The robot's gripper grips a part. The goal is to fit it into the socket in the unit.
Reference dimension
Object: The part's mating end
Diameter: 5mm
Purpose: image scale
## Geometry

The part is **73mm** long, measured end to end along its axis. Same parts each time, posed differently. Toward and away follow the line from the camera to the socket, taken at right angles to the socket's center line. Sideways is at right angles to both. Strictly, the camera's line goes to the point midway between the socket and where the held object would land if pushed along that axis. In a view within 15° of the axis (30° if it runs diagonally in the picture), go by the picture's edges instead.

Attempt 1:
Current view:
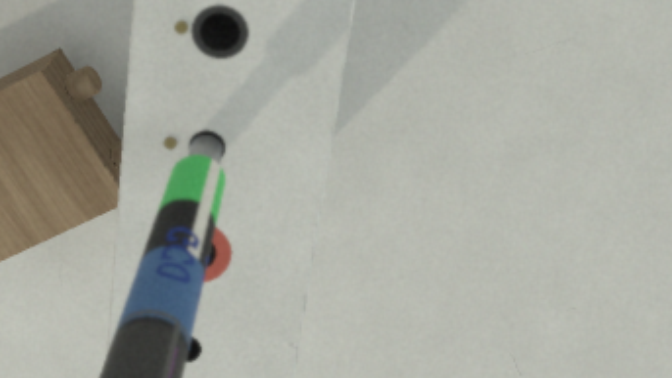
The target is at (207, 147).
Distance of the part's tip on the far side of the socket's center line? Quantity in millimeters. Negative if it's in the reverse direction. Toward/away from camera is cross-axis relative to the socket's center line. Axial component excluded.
0
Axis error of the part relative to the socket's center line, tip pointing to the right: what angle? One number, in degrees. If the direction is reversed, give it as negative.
0
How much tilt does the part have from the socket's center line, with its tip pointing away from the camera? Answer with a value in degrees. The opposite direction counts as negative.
0
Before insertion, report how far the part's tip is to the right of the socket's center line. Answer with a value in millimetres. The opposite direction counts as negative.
0
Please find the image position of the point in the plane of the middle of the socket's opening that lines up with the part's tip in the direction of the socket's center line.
(207, 147)

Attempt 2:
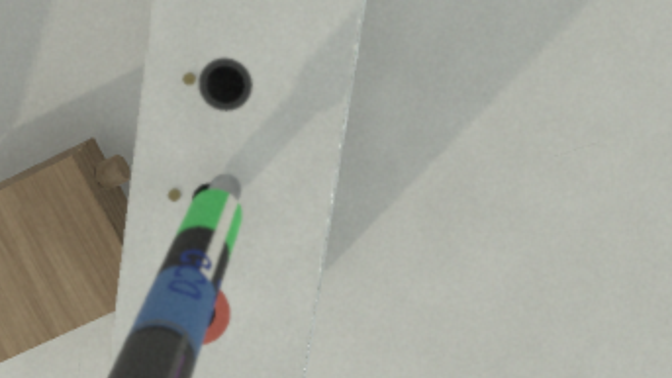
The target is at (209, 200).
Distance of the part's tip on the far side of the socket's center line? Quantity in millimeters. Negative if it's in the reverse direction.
-4
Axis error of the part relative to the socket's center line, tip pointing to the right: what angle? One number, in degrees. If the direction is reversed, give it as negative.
-3
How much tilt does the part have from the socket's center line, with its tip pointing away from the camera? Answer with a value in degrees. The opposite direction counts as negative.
-2
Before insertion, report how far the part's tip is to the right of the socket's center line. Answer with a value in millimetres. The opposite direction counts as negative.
1
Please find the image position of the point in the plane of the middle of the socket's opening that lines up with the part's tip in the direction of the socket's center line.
(227, 185)

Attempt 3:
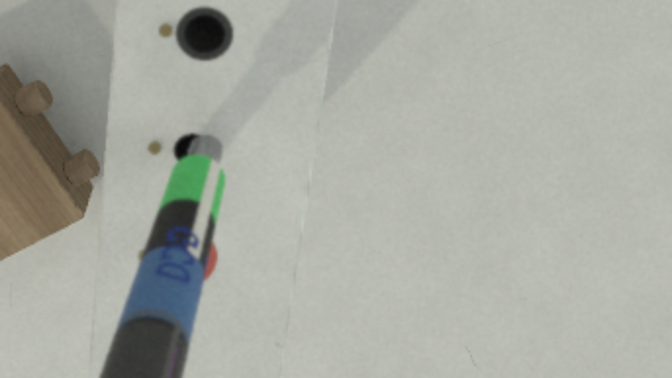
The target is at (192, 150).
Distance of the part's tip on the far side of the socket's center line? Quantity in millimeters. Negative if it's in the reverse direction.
-1
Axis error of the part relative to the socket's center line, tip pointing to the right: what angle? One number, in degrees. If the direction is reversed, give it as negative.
6
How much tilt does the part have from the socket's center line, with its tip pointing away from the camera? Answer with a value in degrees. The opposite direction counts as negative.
-2
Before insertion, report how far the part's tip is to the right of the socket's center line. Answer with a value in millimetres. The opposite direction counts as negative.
2
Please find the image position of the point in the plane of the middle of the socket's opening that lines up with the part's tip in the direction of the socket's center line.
(206, 147)

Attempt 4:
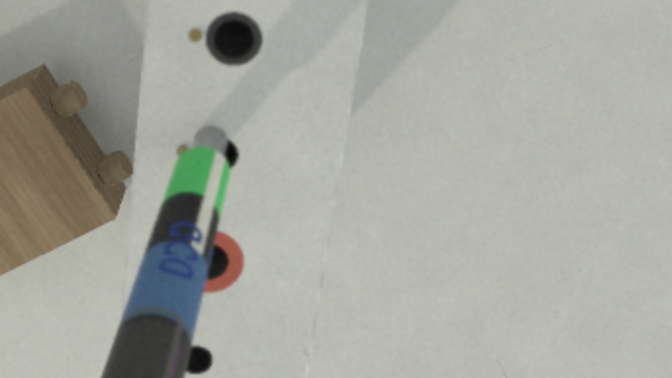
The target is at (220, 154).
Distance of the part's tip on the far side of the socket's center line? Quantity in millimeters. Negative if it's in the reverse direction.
-3
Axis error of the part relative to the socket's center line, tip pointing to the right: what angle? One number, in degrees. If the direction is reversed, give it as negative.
3
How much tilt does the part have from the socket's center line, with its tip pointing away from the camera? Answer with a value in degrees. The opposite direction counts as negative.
-3
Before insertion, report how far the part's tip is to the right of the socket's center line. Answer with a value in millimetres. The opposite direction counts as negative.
-2
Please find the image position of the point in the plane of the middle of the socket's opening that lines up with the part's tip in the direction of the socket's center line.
(211, 138)

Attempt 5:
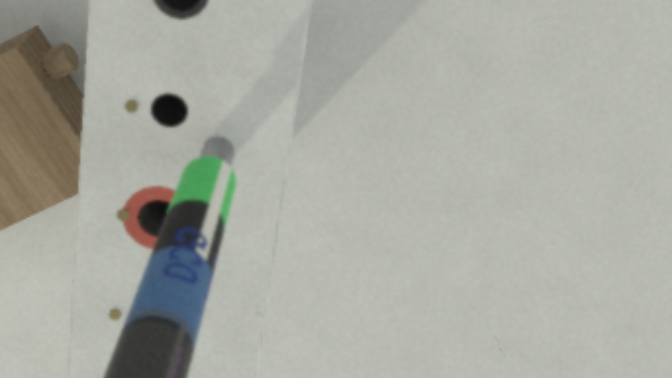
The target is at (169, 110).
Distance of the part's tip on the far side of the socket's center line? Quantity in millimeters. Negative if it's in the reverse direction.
4
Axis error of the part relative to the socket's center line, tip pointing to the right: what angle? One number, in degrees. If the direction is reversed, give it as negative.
2
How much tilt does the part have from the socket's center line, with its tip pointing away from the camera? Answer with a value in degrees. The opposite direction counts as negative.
0
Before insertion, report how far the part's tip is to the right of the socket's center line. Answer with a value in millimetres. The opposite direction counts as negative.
9
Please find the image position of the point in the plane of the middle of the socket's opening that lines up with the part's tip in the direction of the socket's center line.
(218, 149)

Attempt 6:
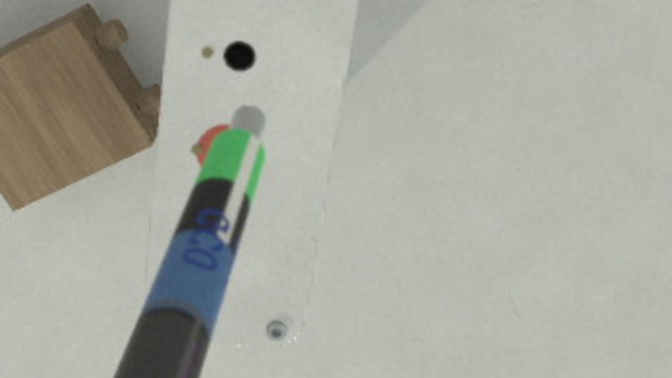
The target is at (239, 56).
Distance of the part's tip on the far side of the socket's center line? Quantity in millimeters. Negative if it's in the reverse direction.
1
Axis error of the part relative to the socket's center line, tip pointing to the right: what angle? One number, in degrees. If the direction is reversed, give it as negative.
5
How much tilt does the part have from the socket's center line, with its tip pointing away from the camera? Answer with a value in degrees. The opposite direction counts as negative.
-6
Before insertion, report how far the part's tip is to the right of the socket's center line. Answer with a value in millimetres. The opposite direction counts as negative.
4
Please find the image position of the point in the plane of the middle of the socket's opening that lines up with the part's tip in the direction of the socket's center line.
(260, 65)

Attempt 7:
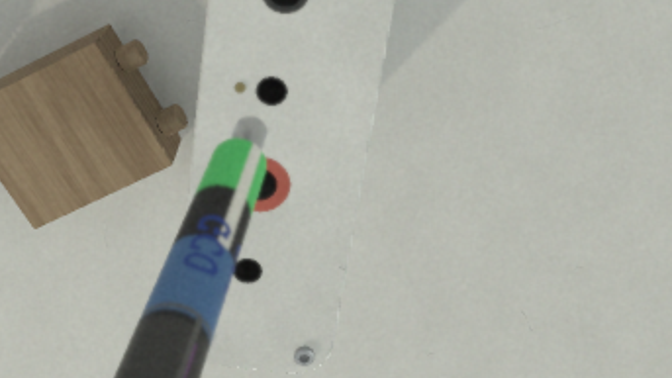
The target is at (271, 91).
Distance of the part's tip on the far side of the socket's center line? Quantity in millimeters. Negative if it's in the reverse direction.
-3
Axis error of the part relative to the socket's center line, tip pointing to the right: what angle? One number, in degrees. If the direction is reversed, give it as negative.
6
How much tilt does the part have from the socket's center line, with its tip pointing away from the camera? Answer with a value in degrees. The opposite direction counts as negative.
-4
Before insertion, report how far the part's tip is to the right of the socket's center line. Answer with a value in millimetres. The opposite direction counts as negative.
-2
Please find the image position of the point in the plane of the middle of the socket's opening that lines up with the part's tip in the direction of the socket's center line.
(261, 72)
